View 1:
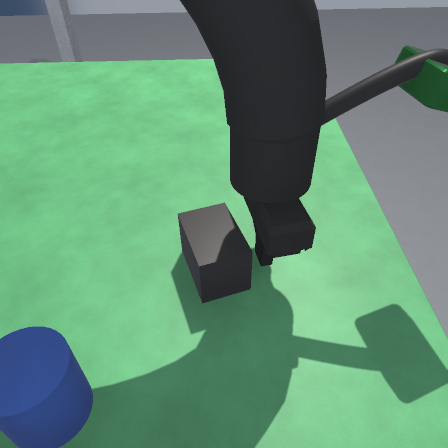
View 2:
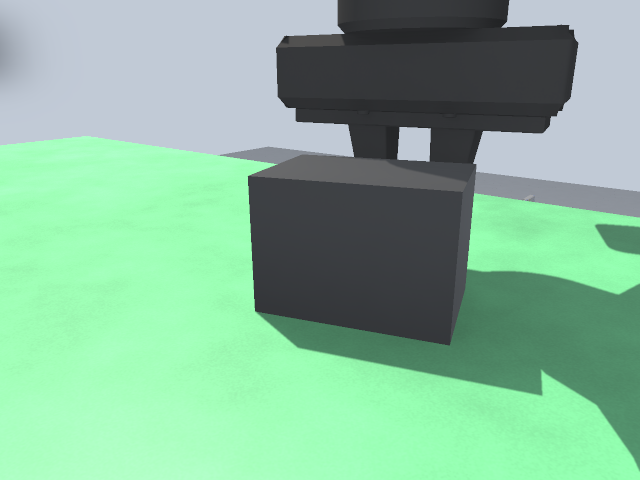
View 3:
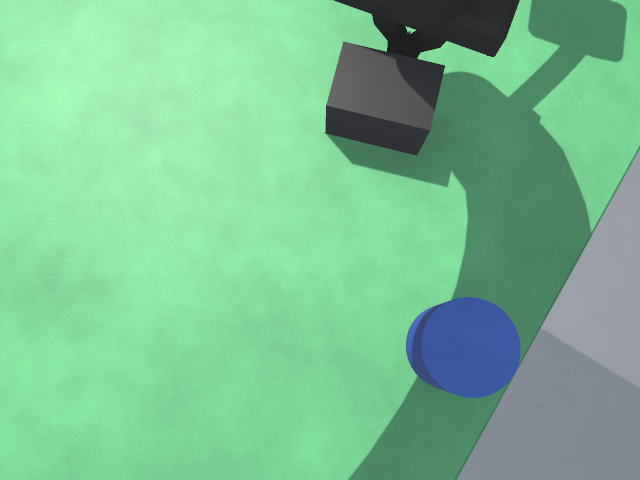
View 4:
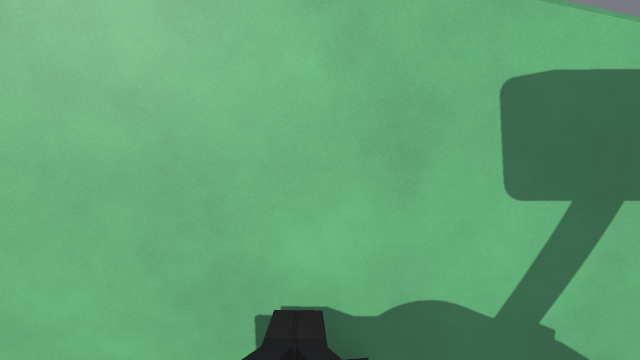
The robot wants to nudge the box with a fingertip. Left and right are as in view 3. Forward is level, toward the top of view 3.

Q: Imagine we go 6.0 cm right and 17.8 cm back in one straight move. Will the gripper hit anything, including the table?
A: Yes.
